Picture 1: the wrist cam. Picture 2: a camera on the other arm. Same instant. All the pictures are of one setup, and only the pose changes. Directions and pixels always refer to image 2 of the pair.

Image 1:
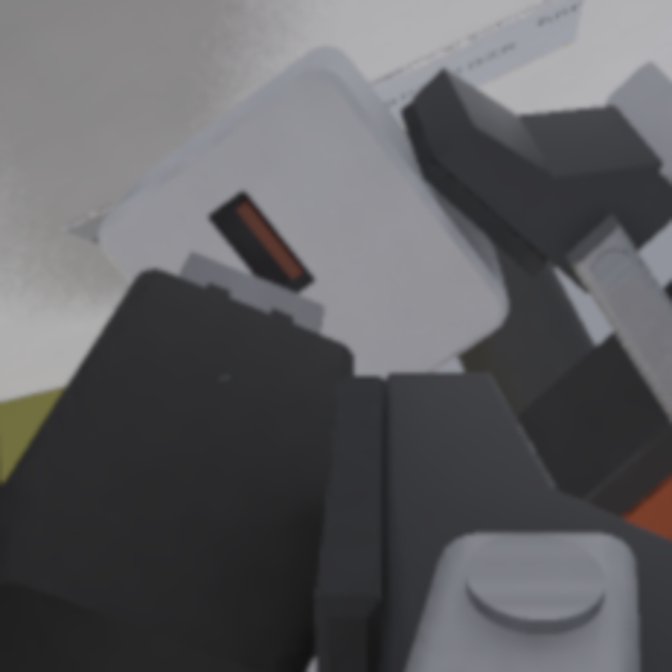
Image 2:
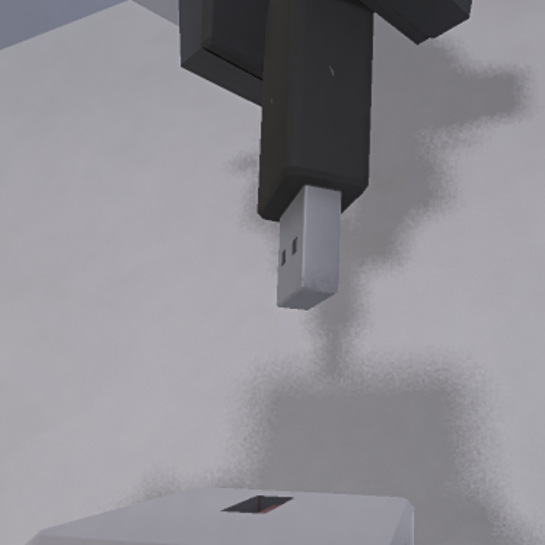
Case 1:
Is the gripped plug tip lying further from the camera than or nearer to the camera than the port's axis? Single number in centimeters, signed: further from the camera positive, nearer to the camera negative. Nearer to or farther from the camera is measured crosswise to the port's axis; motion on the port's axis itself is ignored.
0.09
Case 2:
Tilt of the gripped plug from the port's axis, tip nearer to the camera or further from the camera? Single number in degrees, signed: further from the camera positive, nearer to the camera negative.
0

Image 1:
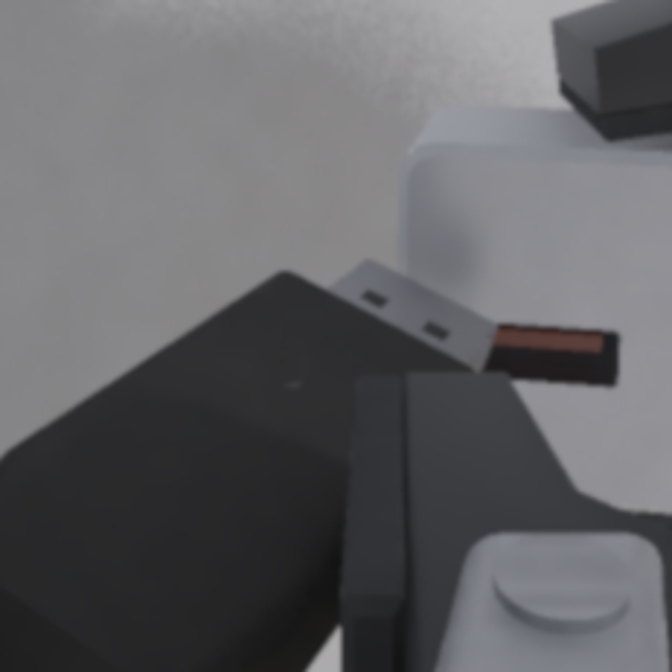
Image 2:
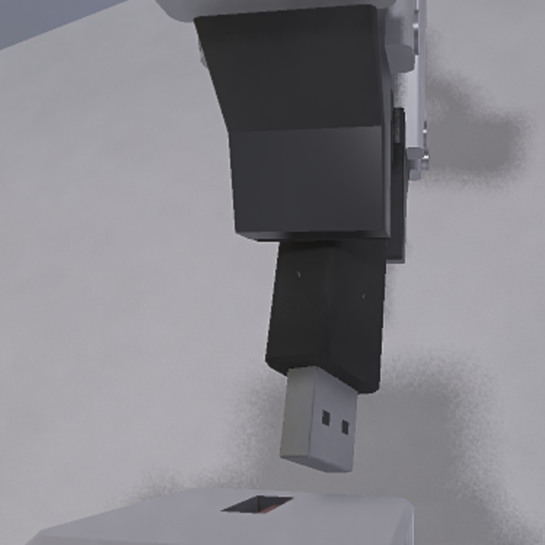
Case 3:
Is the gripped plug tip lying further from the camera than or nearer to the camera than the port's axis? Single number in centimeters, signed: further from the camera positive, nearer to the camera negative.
0.79
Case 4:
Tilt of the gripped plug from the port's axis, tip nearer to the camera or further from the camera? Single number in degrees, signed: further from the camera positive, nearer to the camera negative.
-14

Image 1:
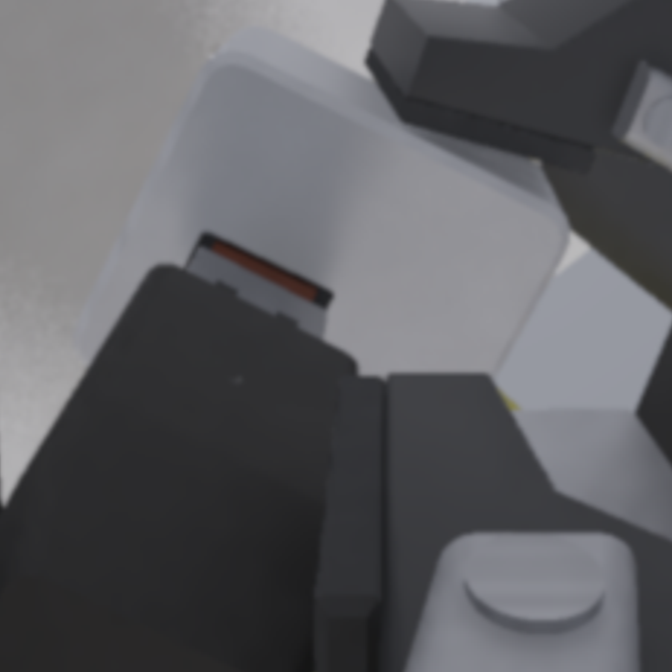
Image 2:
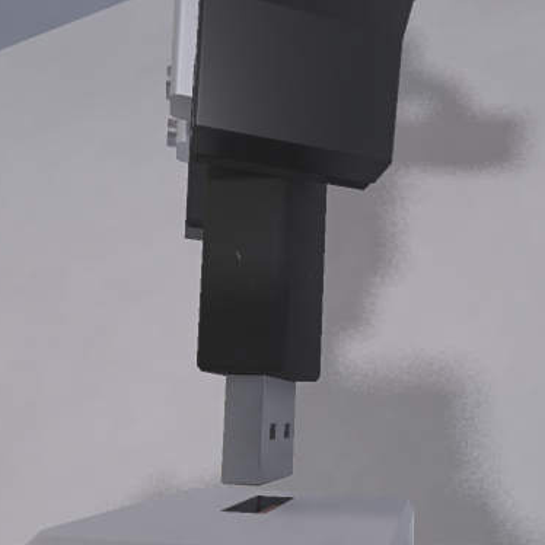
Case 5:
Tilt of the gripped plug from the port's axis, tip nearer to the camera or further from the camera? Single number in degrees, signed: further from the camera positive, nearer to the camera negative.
0

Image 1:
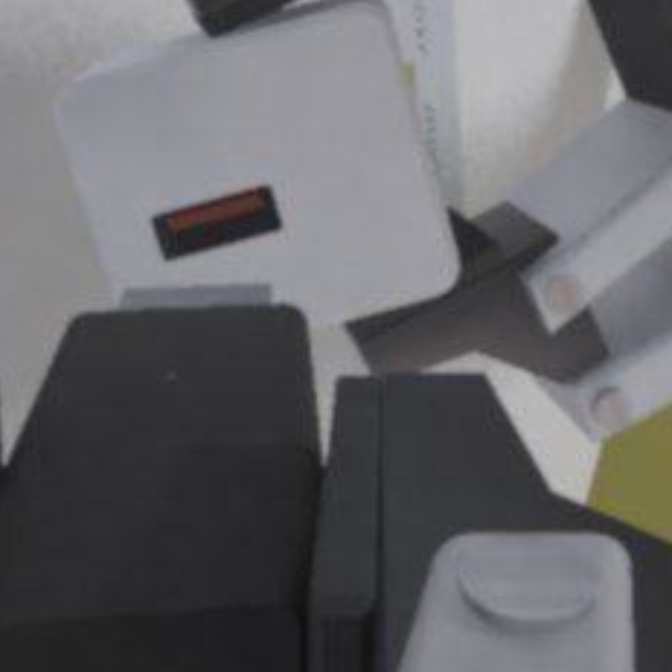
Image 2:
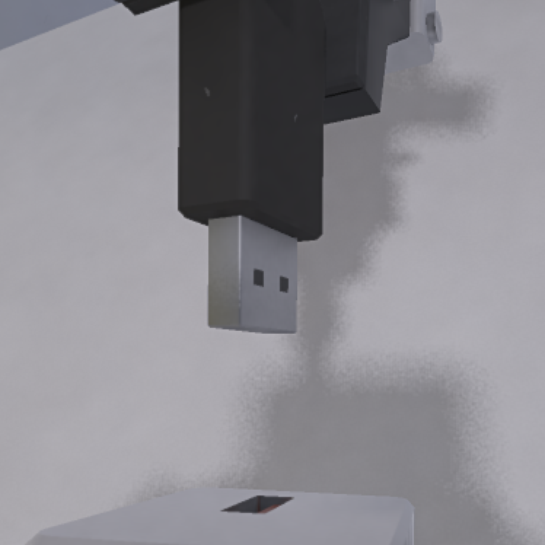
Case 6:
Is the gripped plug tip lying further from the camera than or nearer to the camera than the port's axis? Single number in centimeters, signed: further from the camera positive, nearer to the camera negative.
-0.02
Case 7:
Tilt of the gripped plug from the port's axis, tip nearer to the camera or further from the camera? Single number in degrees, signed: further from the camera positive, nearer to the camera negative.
5

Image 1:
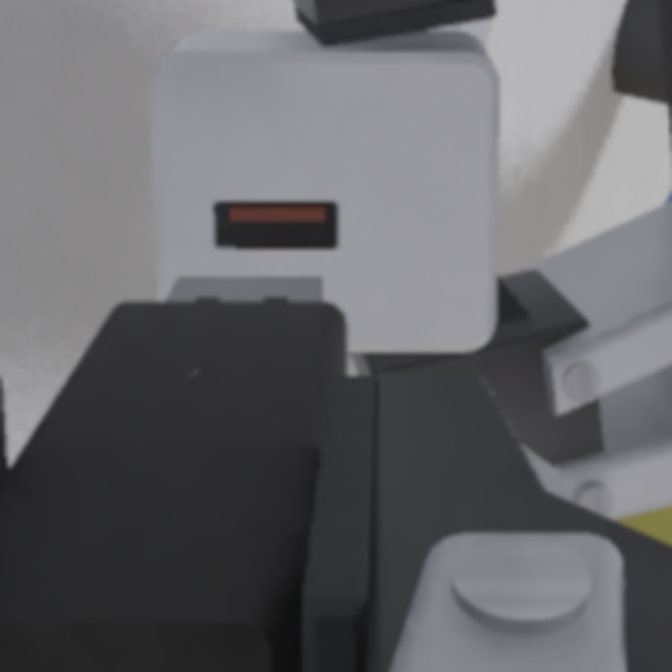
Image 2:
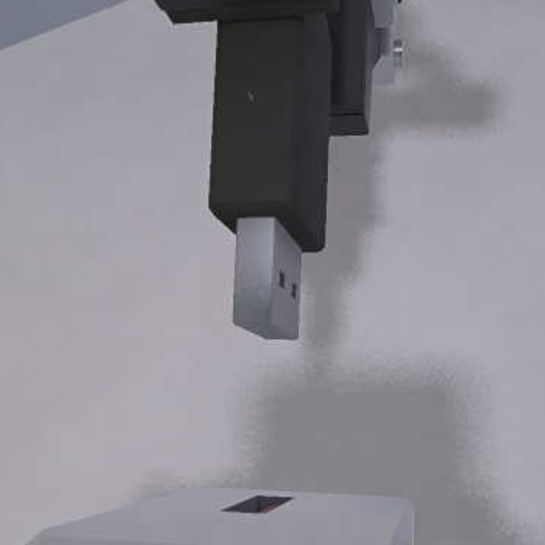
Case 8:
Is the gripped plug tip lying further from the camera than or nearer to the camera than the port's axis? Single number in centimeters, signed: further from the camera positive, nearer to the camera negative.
0.00
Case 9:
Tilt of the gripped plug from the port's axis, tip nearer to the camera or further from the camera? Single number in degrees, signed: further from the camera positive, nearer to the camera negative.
0

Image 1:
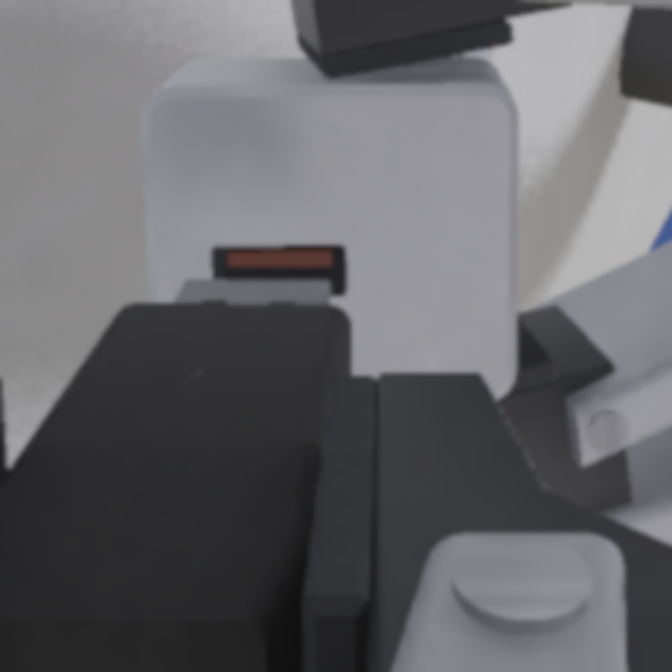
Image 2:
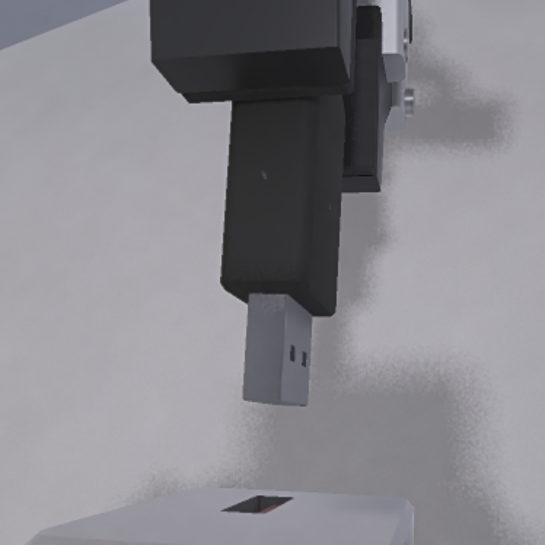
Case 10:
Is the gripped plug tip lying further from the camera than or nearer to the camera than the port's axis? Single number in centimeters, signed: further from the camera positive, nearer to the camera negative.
0.01
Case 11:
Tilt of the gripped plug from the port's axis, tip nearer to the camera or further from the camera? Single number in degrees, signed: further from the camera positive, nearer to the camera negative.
-1
